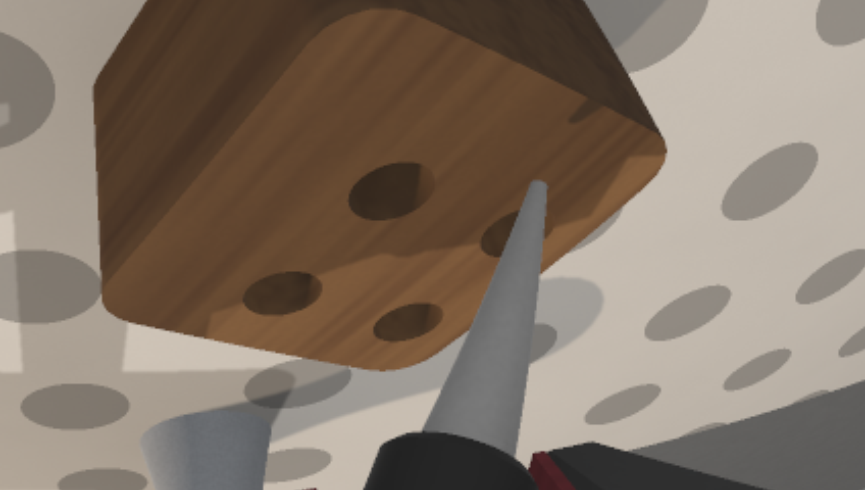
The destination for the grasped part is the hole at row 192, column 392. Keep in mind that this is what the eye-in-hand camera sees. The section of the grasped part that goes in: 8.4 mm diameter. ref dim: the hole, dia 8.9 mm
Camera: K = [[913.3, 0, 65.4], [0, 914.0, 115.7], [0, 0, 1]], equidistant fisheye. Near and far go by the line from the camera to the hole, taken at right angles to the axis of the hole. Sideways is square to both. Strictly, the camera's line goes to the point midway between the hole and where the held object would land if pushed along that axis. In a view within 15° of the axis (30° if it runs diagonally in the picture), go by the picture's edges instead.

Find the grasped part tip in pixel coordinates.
(538, 185)
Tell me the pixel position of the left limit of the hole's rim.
(350, 208)
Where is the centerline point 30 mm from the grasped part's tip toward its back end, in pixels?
(453, 486)
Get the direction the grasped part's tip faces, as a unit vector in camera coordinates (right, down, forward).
[0.46, -0.74, 0.49]
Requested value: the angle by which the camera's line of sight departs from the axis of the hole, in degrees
54 degrees
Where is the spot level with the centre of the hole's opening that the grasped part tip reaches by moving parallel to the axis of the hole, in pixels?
(523, 149)
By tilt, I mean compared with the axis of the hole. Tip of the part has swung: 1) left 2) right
2
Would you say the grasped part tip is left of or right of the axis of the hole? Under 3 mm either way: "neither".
right
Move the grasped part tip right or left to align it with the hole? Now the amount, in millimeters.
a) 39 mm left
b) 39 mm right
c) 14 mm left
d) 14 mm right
c
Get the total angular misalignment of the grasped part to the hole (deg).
30 degrees
